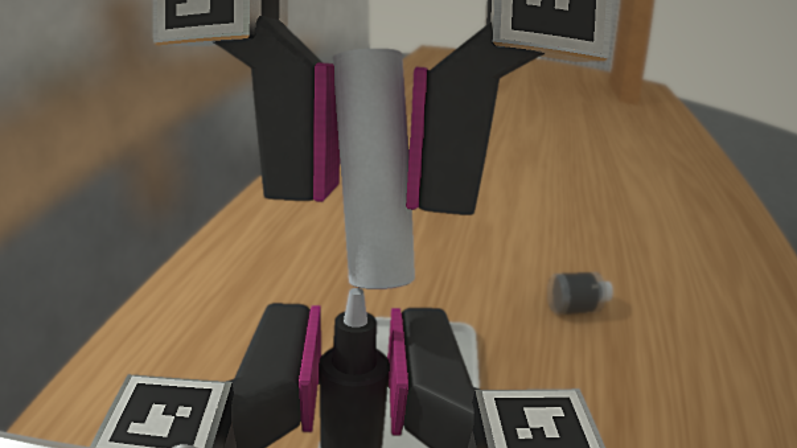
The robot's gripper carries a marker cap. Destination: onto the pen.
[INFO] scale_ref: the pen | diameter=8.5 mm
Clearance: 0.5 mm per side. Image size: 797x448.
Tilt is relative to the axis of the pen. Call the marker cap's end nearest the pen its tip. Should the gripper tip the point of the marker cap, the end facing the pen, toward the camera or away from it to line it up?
Away from it

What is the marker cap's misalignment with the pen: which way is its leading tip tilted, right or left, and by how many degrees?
Right, 6 degrees

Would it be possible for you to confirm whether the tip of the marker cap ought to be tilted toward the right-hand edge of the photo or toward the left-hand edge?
It ought to be tilted toward the left-hand edge.

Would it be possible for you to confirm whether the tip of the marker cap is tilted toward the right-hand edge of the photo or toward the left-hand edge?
It is tilted toward the right-hand edge.

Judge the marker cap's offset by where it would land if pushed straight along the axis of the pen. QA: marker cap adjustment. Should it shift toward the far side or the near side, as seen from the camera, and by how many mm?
Near side, 1.4 mm

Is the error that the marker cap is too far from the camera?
Yes

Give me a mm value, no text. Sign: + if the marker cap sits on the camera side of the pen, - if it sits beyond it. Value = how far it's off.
-1.4

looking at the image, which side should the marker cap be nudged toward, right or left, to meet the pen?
left

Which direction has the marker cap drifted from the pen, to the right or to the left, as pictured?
It has drifted to the right.

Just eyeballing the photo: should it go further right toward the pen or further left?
It should go further left.
